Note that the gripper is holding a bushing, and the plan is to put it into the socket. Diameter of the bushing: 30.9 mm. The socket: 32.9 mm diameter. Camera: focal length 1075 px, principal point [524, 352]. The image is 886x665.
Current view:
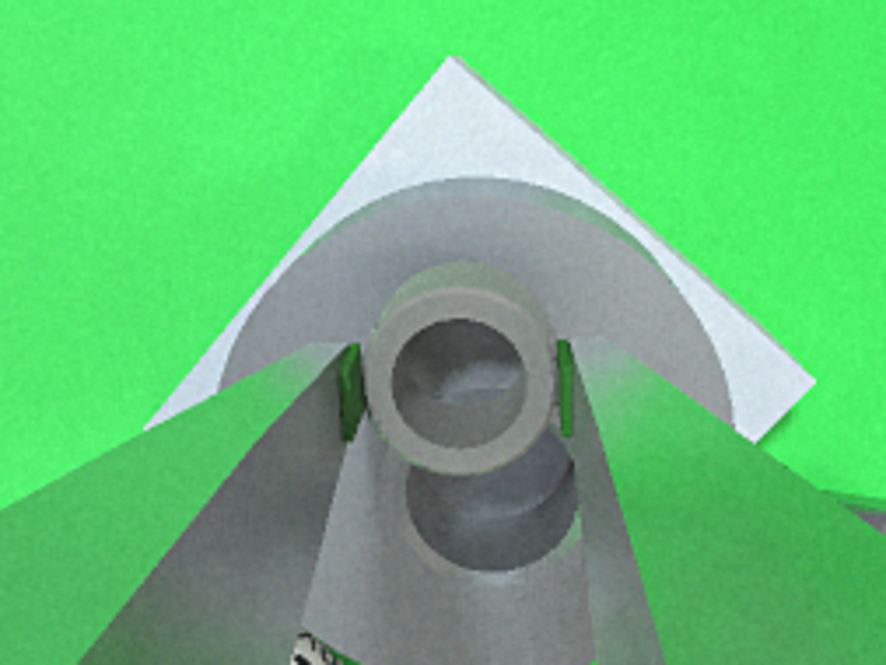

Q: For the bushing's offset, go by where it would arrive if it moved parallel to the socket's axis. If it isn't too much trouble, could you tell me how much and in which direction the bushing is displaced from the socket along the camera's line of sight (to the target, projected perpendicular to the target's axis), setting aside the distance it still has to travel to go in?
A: 30.0 mm toward the camera
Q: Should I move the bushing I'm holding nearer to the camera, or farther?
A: I should move it farther.
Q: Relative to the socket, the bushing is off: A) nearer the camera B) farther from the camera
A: A
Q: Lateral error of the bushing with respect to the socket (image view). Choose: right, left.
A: Left
